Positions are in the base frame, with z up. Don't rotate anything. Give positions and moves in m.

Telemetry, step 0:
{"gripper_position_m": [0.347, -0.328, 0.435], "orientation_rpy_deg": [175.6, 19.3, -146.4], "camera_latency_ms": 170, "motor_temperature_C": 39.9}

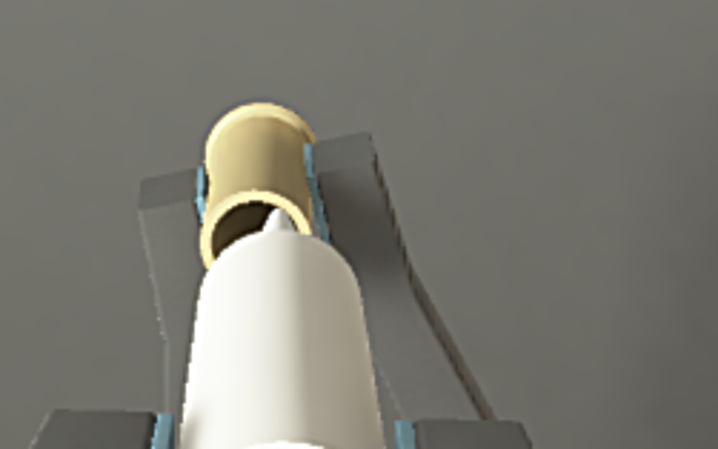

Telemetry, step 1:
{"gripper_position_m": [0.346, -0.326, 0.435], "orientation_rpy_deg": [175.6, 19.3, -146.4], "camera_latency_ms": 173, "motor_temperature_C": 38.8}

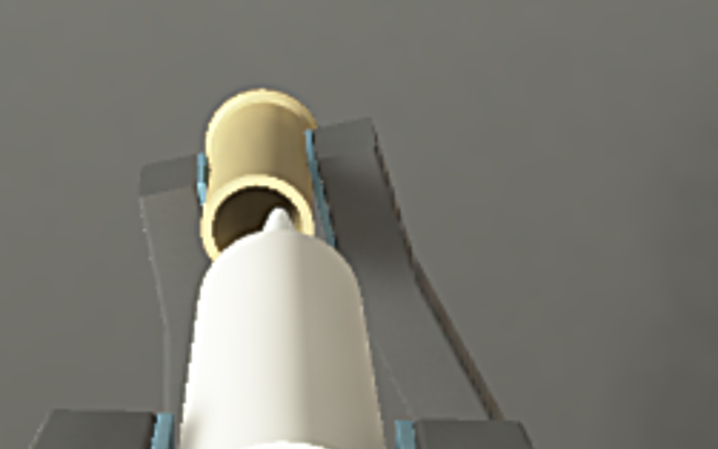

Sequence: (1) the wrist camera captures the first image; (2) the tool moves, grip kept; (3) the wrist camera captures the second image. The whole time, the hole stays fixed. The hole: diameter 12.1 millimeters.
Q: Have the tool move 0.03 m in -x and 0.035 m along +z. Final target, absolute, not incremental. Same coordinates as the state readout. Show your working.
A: Now at [0.346, -0.326, 0.435]
Move by [-0.030, 0.000, 0.035]
x: 0.346 - 0.030 = 0.316
y: -0.326 + 0.000 = -0.326
z: 0.435 + 0.035 = 0.470
Answer: [0.316, -0.326, 0.470]
